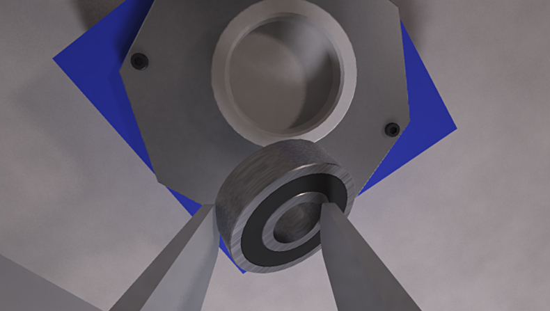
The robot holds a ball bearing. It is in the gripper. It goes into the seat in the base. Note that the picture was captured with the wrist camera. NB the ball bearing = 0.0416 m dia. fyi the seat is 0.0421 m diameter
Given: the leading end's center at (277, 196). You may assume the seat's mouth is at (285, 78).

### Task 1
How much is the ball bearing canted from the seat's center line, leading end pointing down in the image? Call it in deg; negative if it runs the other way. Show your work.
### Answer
Leading end at (277, 196)
10 mm back along its center line: (292, 217)
If it were straight, that would be at (280, 208)
The difference has a component of 10.9 px down in the image
At about 3.18 px/mm, that's 10.9 / 3.18 = 3.4 mm
Its back end leans asin(3.4 / 10) = 20° that way, so its leading end points up in the image
=> -20
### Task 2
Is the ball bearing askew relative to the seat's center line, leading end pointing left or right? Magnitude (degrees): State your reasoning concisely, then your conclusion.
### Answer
Leading end at (277, 196)
10 mm back along its center line: (292, 217)
If it were straight, that would be at (280, 208)
The difference has a component of 13.2 px right
At about 3.43 px/mm, that's 13.2 / 3.43 = 3.8 mm
Its back end leans asin(3.8 / 10) = 22° that way, so its leading end points left
=> Left, 22°
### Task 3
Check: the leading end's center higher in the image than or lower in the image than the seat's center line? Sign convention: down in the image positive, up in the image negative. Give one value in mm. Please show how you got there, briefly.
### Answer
Leading end at (277, 196), seat at (285, 78)
Gap along the axis ≈ 27.2 mm
Pushed straight in, it lands at (270, 171)
Its miss has a component of 93.1 px down in the image
Scale that way ≈ 2.61 px/mm
Offset = 93.1 / 2.61 = 35.7 mm
=> +35.7
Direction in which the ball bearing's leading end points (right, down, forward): [-0.47, -0.56, 0.69]
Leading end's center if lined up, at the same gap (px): (296, 79)
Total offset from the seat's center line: 36.1 mm
